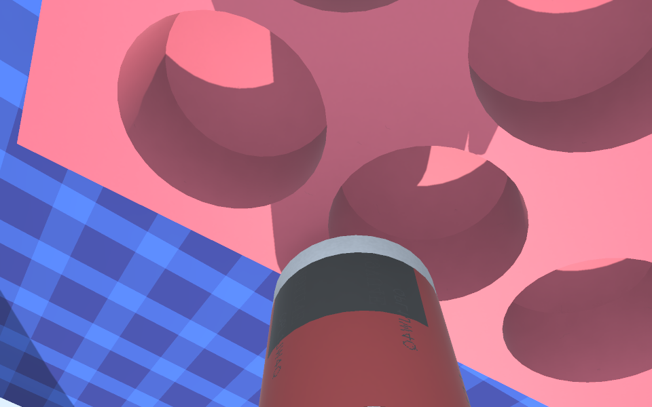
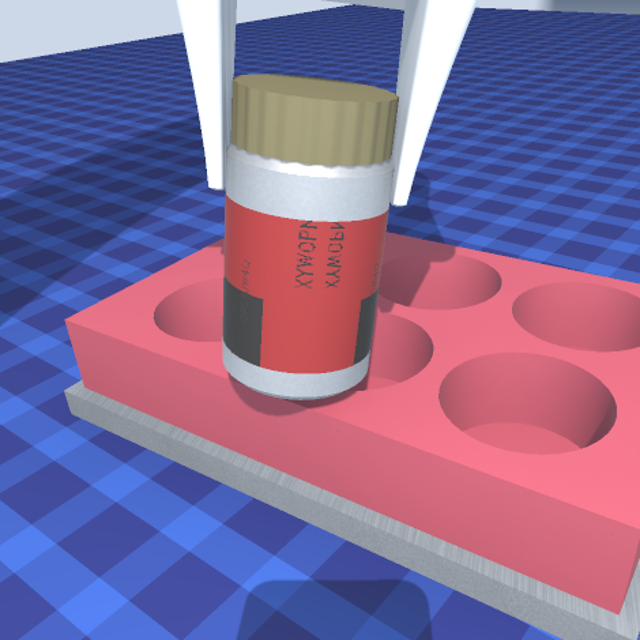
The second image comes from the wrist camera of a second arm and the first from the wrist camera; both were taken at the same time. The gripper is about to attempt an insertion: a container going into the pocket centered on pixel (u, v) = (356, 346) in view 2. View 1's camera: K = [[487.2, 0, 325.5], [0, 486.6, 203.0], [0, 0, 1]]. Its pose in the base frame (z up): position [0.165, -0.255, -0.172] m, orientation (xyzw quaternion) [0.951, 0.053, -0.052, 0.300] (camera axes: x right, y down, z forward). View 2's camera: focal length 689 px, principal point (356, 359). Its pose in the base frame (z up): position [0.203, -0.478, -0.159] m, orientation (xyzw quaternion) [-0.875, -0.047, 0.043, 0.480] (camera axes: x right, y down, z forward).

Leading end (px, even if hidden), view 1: (353, 295)
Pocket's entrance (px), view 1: (424, 232)
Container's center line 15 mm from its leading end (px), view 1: (357, 344)
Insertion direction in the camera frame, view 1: [0.13, -0.56, 0.81]
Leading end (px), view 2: (295, 366)
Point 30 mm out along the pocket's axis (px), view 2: (353, 244)
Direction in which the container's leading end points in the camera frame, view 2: [-0.11, 0.88, 0.47]
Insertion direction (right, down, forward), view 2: [0.03, 0.84, 0.54]
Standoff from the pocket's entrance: 4 mm
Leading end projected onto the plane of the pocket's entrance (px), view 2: (296, 380)
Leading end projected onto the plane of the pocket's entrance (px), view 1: (355, 282)
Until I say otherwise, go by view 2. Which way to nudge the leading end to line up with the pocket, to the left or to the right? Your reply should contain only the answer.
Right
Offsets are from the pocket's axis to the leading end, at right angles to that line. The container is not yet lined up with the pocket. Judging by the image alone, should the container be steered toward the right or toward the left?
Toward the right
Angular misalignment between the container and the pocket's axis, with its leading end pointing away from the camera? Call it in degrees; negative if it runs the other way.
-4
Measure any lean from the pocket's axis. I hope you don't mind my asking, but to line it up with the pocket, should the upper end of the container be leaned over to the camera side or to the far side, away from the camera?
Camera side
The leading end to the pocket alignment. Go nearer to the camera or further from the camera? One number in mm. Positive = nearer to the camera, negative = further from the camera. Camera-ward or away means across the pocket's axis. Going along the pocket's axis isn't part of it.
-15
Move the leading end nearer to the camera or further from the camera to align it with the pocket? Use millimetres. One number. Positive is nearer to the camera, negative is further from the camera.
-15
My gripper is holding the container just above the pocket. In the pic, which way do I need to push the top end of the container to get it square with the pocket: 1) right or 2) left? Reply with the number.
2
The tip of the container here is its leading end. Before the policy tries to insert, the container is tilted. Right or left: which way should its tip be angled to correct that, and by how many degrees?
Right, 8 degrees
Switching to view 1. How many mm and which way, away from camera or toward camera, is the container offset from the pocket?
16 mm away from the camera.
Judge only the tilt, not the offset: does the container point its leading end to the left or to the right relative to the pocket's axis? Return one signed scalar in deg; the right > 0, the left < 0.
-8
